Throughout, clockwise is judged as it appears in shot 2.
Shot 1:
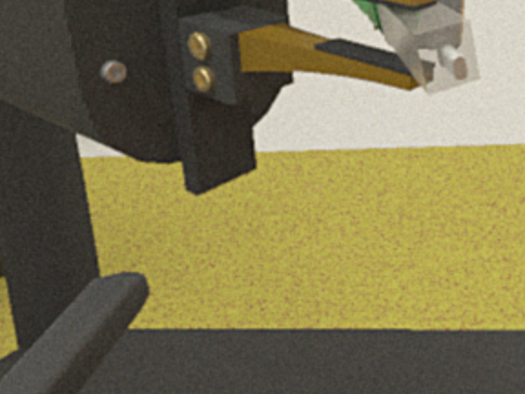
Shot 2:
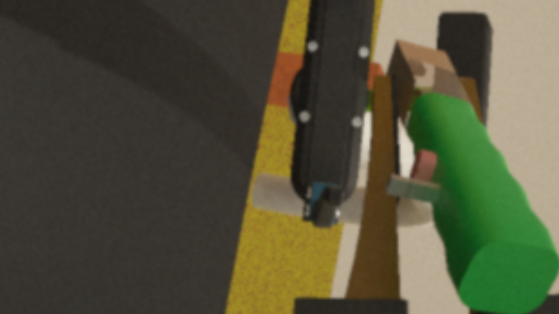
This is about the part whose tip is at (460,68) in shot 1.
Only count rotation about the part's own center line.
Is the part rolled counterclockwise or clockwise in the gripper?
clockwise
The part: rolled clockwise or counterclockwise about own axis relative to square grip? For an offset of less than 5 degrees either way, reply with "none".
clockwise
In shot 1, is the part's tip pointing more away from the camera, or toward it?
toward
